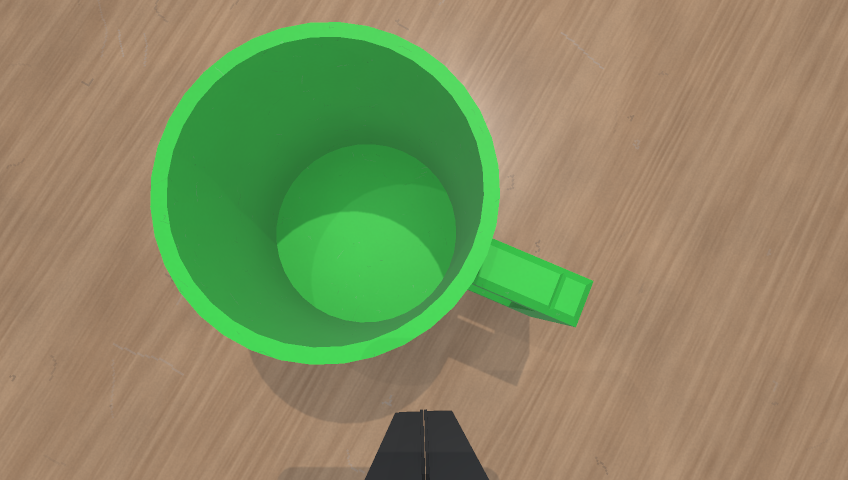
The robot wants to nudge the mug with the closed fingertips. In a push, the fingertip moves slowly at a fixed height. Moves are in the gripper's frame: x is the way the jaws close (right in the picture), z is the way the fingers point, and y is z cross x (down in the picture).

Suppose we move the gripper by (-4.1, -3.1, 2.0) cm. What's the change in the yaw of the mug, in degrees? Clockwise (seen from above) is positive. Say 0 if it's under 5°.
24

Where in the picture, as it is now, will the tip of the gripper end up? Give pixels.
(286, 301)
